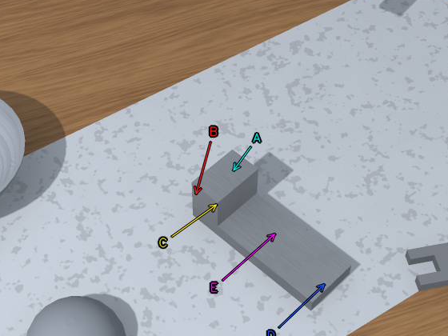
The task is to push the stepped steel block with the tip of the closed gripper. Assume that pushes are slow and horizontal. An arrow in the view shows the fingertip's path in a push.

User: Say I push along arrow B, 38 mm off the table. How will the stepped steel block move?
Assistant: It slides, and turns counterclockwise by about 15° (seen from above).
